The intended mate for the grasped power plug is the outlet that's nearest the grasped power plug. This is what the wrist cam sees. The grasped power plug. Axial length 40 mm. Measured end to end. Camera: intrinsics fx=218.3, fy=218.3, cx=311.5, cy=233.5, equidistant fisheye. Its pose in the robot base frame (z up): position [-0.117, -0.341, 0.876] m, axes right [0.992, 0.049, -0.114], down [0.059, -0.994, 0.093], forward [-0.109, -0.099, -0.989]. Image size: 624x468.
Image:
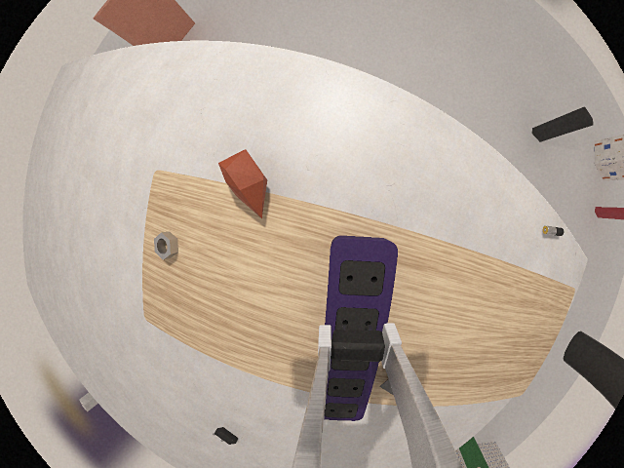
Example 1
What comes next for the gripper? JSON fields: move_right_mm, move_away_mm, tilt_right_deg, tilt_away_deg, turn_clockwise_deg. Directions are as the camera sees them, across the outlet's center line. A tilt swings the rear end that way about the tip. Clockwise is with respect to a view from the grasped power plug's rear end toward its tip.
{"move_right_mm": 0.0, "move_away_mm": 1.1, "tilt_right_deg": 4, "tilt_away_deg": 2, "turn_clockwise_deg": 3}
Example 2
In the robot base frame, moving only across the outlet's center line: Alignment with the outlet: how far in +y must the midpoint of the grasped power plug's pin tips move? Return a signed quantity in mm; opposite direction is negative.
-1.1
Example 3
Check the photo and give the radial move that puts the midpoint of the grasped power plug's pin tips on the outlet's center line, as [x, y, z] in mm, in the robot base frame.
[0.3, -1.1, 0.0]
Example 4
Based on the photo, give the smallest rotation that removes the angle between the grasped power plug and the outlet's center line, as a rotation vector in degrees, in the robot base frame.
[1, 4, 0]
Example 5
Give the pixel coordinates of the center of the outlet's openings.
(356, 323)
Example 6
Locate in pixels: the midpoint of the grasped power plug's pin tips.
(357, 326)
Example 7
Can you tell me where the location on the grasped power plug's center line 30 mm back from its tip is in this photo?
(357, 346)
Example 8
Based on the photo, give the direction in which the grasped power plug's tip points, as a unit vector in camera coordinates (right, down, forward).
[0.18, -0.06, 0.98]
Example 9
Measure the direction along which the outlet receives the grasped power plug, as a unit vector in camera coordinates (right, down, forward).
[0.11, -0.09, 0.99]
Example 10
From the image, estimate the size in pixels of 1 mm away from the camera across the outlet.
1.0
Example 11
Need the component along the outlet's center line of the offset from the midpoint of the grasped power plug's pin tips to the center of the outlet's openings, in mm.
7.7 mm
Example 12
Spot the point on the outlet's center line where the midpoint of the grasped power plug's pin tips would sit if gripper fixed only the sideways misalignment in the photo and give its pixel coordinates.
(357, 327)
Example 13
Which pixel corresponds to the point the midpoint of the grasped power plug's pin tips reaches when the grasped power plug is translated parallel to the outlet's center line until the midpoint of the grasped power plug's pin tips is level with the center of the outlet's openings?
(356, 322)
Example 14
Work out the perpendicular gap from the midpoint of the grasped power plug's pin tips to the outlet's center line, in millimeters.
1.1 mm
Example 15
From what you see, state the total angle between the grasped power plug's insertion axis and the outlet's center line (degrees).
4 degrees
